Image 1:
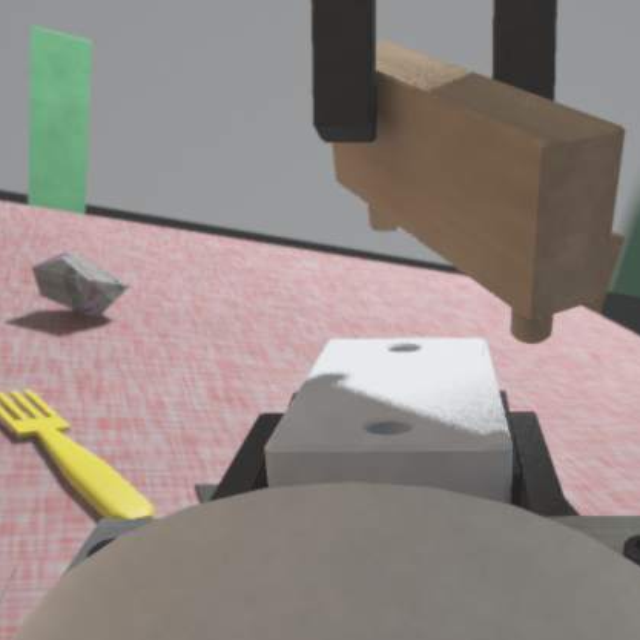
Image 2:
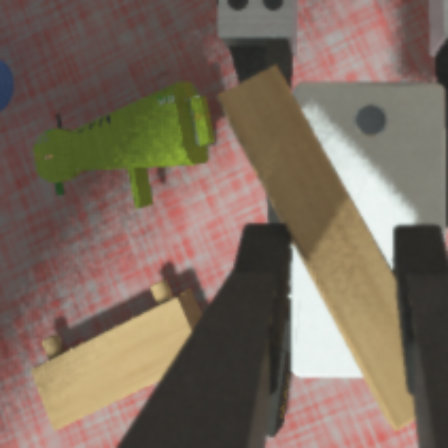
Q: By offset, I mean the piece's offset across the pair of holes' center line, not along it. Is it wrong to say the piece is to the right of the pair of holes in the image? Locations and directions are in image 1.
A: No
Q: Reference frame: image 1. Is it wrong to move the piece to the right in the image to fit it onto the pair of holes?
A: Yes
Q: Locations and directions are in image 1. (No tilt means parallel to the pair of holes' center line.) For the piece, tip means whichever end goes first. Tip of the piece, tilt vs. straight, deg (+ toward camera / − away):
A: -17.2°
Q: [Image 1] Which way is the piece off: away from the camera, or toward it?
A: away
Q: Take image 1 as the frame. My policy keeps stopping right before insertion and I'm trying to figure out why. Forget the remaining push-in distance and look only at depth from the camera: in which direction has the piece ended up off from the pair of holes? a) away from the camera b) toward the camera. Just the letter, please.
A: a
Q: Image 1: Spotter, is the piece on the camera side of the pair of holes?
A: No
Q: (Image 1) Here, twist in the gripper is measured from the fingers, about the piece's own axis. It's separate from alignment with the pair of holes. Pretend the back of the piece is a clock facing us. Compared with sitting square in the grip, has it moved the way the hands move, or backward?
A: It has moved backward, 30.0°.
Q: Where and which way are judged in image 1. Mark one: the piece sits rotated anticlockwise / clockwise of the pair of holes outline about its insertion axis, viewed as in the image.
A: anticlockwise
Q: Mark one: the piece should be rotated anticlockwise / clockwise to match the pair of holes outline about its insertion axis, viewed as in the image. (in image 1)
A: clockwise
